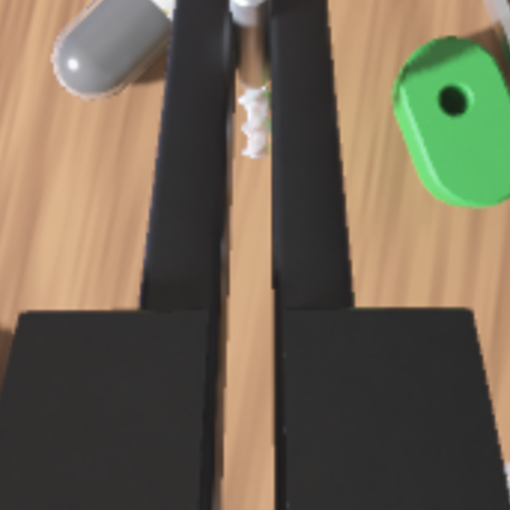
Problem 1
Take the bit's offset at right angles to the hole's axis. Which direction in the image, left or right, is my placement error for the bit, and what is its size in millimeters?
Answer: Left, 37.1 mm
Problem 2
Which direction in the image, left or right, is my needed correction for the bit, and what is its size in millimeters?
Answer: Right, 37.1 mm
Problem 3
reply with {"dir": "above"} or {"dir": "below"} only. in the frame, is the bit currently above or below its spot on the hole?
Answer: {"dir": "below"}
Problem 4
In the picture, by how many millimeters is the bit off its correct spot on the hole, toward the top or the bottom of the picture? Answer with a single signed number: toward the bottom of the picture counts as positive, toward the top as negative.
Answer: +9.6 mm
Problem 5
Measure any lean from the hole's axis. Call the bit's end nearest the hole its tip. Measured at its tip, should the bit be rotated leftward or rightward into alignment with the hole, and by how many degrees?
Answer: Rightward, 2°
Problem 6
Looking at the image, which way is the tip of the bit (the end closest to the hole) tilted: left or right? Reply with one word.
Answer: left
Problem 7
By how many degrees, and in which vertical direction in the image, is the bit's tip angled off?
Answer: 16° down
